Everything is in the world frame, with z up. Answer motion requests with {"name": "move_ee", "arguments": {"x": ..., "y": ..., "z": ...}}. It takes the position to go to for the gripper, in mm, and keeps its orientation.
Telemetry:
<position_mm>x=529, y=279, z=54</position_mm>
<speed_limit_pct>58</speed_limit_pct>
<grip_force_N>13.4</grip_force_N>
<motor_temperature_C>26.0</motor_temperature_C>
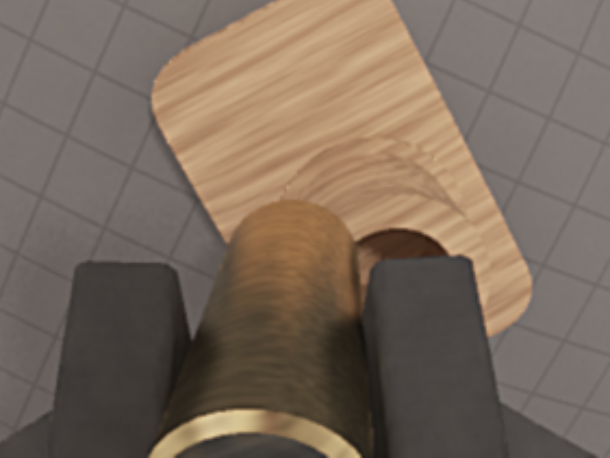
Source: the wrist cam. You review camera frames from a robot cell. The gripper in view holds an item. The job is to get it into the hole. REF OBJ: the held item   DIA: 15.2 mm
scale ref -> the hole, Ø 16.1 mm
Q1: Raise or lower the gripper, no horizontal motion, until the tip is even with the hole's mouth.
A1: {"name": "move_ee", "arguments": {"x": 529, "y": 279, "z": 51}}
